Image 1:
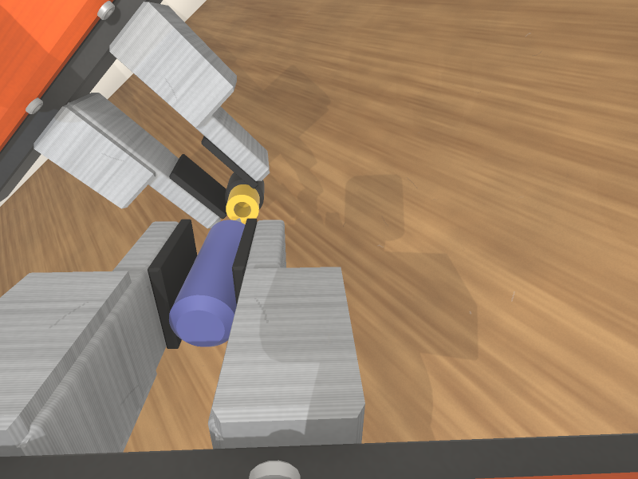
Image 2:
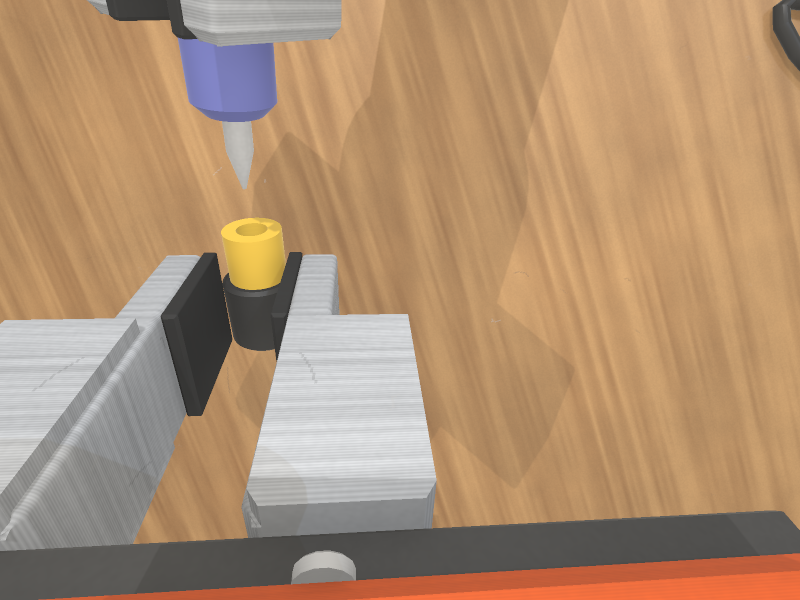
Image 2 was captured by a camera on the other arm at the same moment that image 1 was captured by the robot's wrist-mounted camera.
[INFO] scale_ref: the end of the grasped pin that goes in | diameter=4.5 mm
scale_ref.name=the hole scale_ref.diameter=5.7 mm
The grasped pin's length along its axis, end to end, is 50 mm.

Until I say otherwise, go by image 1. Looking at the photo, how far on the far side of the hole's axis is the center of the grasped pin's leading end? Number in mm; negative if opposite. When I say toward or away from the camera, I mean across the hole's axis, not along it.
-0.3
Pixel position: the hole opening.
(242, 209)
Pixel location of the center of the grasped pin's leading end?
(239, 219)
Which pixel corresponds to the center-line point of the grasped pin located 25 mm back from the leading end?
(224, 260)
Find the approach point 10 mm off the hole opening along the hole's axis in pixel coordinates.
(240, 222)
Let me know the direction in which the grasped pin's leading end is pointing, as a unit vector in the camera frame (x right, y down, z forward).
[-0.04, -0.46, 0.89]
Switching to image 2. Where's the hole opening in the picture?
(251, 229)
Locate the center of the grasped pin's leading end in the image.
(244, 188)
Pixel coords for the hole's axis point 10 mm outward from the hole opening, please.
(243, 176)
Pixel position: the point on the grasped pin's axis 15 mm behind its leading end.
(233, 98)
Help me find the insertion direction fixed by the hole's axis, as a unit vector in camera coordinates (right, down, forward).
[-0.03, 0.84, 0.54]
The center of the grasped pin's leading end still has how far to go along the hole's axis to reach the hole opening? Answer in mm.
8.1 mm
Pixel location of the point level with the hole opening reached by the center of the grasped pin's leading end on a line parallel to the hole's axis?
(251, 230)
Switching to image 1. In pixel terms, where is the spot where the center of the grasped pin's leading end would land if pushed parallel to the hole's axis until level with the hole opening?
(241, 208)
